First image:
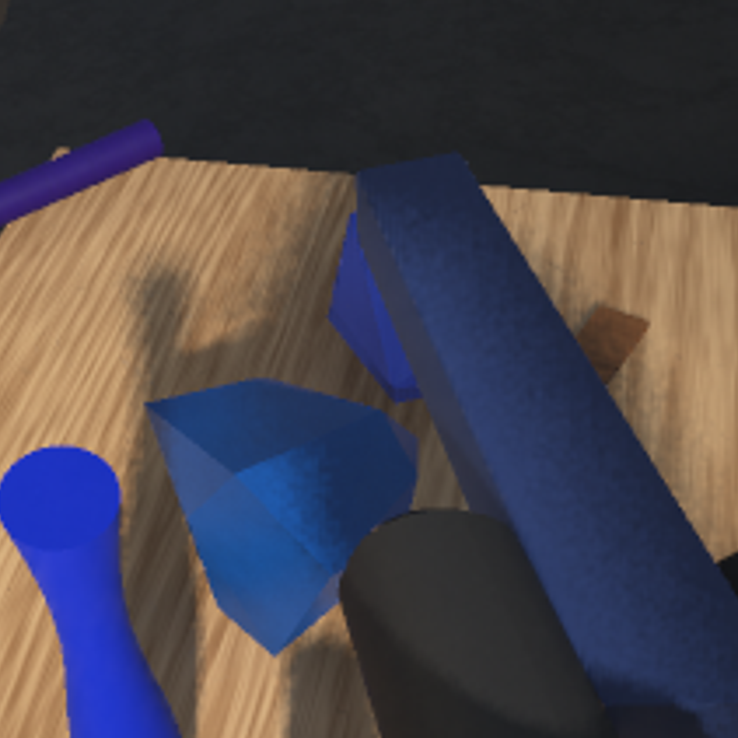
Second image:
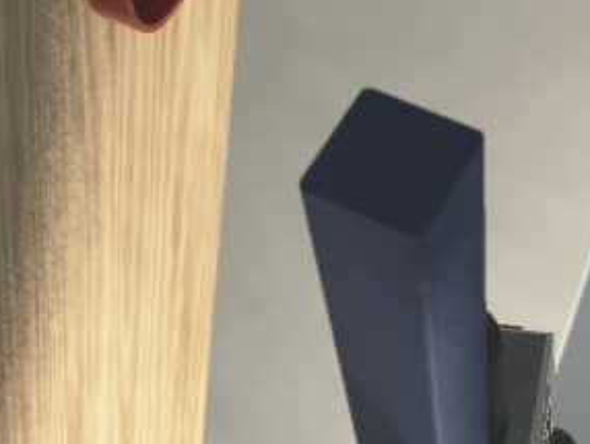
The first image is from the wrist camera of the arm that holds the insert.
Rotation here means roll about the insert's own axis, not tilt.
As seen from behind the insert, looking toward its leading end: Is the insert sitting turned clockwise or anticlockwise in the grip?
Anticlockwise
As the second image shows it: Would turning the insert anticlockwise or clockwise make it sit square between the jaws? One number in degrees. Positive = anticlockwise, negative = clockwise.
18
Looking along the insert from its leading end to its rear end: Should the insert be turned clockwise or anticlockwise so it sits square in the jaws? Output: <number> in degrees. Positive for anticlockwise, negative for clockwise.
18
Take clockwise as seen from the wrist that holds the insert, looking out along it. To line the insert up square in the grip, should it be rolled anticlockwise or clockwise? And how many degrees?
18° clockwise
